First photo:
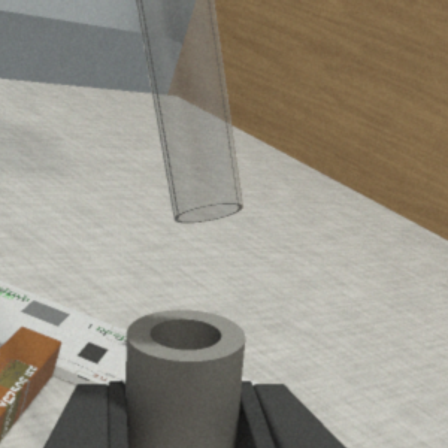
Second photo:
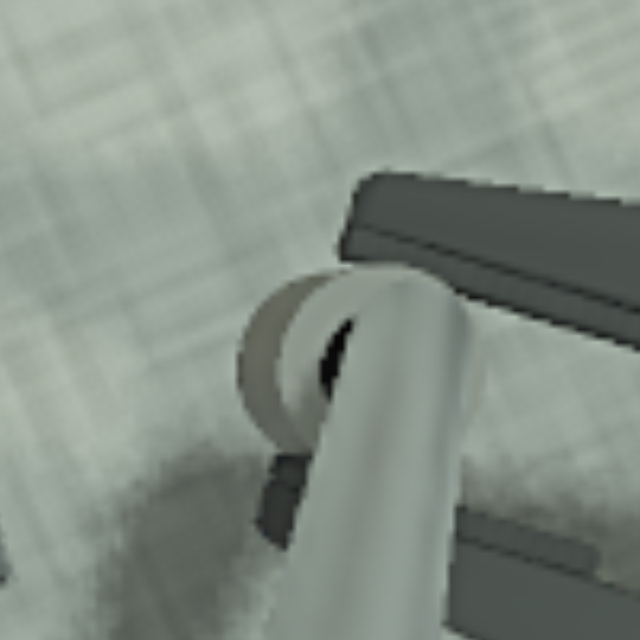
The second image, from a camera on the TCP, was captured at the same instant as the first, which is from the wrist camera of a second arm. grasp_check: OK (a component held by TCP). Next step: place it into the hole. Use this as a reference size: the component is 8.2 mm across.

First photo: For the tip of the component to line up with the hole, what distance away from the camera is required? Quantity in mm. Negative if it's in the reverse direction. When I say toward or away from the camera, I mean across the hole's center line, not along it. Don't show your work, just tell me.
-0.9
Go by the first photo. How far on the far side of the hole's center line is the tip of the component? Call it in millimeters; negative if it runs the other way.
0.9
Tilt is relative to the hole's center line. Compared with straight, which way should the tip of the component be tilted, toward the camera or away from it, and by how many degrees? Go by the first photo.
Away from the camera, 5°
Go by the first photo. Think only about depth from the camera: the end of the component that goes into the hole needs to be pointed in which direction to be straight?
Away from the camera
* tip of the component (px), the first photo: (208, 212)
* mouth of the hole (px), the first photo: (185, 334)
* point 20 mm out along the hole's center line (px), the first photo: (193, 174)
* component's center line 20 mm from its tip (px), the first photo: (179, 30)
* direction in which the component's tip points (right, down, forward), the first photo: [0.20, 0.90, 0.39]
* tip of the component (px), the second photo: (411, 340)
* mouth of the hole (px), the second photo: (382, 371)
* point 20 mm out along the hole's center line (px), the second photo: (422, 374)
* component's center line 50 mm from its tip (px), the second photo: (381, 492)
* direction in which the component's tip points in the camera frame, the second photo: [0.13, -0.36, 0.92]
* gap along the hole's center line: 15.3 mm
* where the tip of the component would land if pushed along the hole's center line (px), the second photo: (381, 340)
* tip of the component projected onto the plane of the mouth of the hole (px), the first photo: (201, 331)
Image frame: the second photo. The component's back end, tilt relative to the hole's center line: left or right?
left
